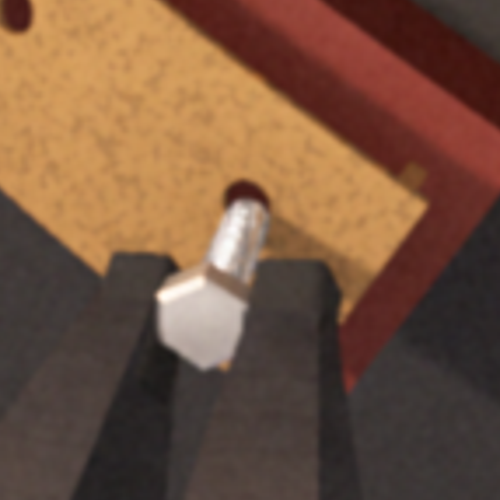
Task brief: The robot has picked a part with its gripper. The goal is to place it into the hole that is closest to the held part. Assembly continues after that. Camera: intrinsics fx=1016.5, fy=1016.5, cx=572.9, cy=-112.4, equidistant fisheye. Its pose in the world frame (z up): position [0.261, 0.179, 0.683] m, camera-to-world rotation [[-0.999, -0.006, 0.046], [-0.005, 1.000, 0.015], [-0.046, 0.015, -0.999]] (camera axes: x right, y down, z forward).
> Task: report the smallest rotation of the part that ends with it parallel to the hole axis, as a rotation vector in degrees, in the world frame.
[0, 12, 0]
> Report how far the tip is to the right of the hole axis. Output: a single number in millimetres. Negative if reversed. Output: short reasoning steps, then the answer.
Tip at (248,220), hole at (246,204)
Gap along the axis ≈ 0.7 mm
Pushed straight in, it lands at (249,218)
Its miss has a component of 2.4 px to the right
Scale that way ≈ 6.99 px/mm
Offset = 2.4 / 6.99 = 0.3 mm
Final answer: +0.3
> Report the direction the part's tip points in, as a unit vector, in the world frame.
[0.20, 0.00, -0.98]
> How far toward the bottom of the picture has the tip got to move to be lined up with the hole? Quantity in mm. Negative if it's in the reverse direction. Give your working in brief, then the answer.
Tip at (248,220), hole at (246,204)
Gap along the axis ≈ 0.7 mm
Pushed straight in, it lands at (249,218)
Its miss has a component of 14.1 px toward the bottom of the picture
Scale that way ≈ 7.07 px/mm
Offset = 14.1 / 7.07 = 2.0 mm
Final answer: -2.0
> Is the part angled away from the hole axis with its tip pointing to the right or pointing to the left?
left
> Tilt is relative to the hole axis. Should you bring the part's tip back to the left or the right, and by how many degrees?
The right, 12°
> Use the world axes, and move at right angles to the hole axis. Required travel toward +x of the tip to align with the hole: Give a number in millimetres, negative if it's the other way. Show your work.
Move to the right ≈ -0.3 mm, along [-1.00, 0.00, 0.00]
Move toward the bottom of the picture ≈ -2.0 mm, along [0.00, 1.00, 0.00]
x: -0.3 × -1.0 + -2.0 × 0.0 = 0.3 mm
Final answer: +0.3
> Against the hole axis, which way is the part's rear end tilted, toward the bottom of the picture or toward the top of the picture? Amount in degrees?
0°
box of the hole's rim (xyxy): [221, 178, 271, 229]
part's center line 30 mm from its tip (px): (207,313)
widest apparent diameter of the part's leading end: 44 px
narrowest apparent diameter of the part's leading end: 39 px
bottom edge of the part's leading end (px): (249,240)
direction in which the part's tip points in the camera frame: [-0.16, -0.02, 0.99]
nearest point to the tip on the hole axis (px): (244,205)
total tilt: 12°
